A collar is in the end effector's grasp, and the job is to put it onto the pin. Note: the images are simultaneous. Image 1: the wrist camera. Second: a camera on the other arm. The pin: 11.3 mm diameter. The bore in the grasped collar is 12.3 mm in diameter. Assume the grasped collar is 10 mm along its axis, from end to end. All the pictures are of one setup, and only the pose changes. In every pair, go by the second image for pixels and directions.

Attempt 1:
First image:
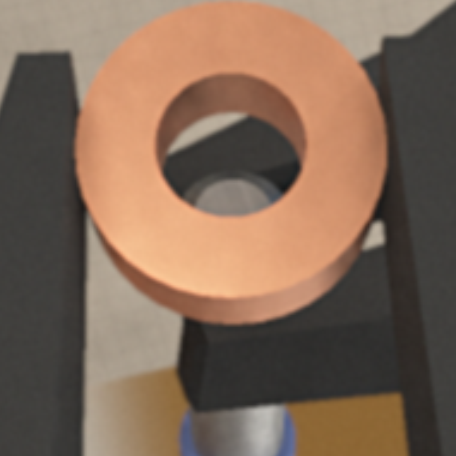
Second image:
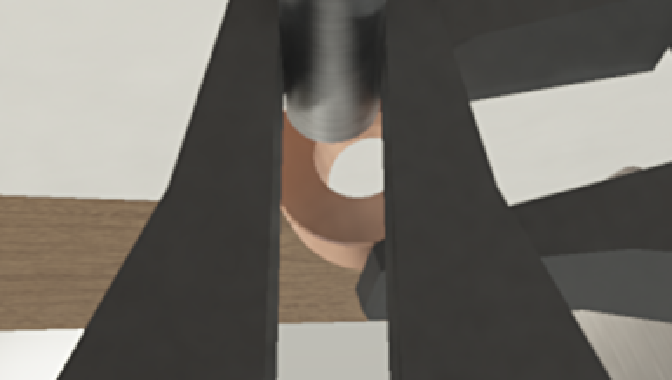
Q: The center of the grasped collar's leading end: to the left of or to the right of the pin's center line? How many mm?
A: Right, 3.6 mm
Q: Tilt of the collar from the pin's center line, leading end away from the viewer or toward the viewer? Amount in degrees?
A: Toward, 4°

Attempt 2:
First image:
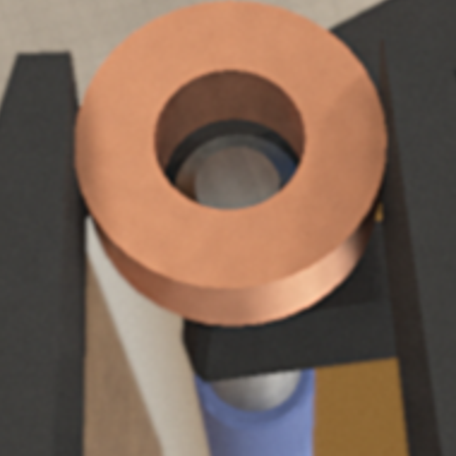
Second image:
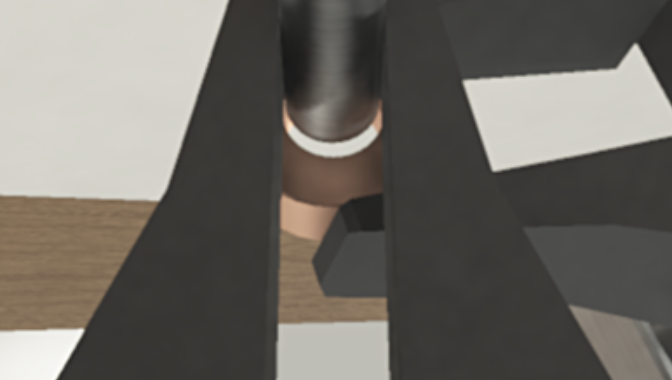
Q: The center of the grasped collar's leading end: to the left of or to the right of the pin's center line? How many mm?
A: Right, 0.1 mm
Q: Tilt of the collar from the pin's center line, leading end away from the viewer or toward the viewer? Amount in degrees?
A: 0°

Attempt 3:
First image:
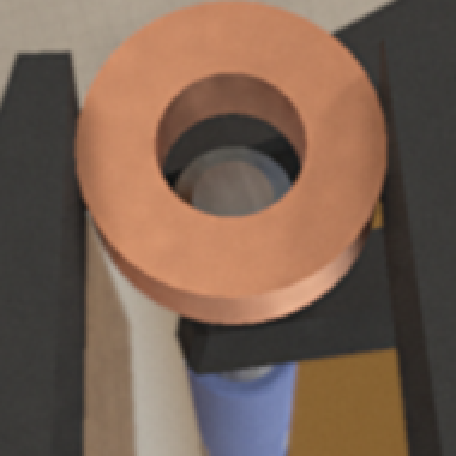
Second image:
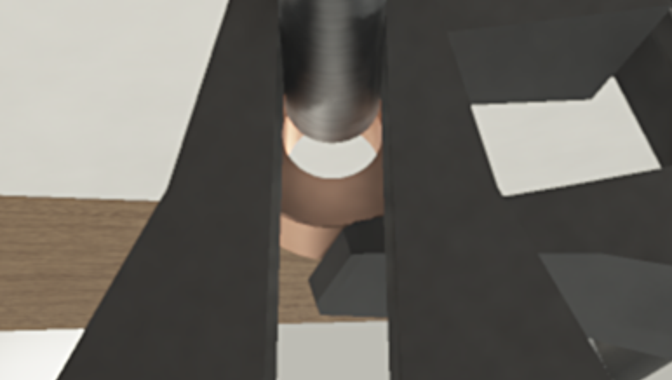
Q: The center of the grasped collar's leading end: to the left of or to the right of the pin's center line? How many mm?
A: 0.0 mm
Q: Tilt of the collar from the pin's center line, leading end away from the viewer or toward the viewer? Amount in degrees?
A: 0°

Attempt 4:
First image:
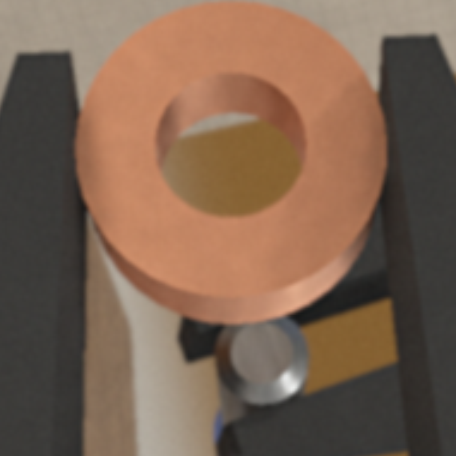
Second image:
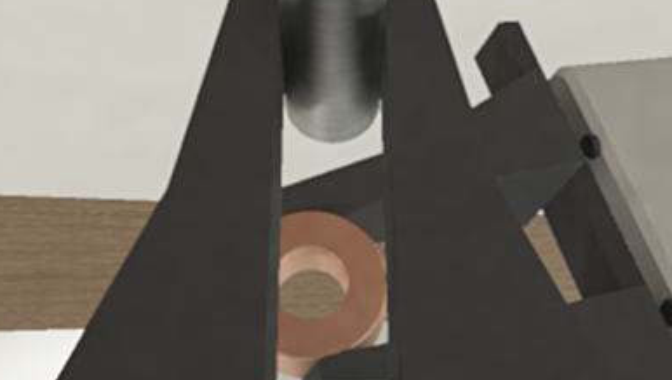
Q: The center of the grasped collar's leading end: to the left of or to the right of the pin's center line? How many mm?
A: Left, 3.6 mm
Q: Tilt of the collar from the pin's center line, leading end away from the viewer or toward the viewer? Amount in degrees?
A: 0°
